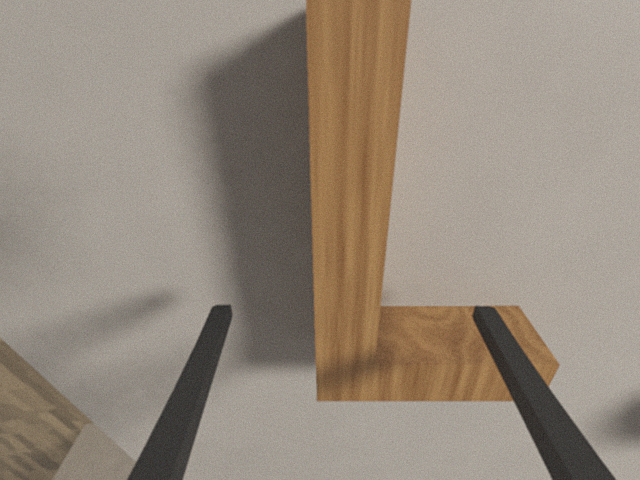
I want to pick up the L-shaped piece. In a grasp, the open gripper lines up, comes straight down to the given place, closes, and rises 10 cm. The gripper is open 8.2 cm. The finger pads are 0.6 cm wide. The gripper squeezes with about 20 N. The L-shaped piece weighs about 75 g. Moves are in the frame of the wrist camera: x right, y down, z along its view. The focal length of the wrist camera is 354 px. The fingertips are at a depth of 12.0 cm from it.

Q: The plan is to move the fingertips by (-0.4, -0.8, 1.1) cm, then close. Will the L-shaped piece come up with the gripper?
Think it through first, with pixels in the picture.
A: Open fingertips: (228, 282) and (449, 283)
Their height above the table: 1.1 cm
Way in: clear.
The fingers overlap it by 1.9 cm from their tips.
Width at the pads: 2.0 cm
Once gripped, the pads press on it head-on.
Weight: about 75 g
Center of mass: (385, 281), 1.5 cm horizontally from the middle of where it's gripped
The pads can hold that.
Answer: Yes

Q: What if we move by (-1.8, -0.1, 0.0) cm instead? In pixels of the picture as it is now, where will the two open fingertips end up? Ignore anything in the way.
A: (180, 306) and (421, 308)

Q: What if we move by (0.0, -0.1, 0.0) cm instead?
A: (231, 307) and (473, 309)
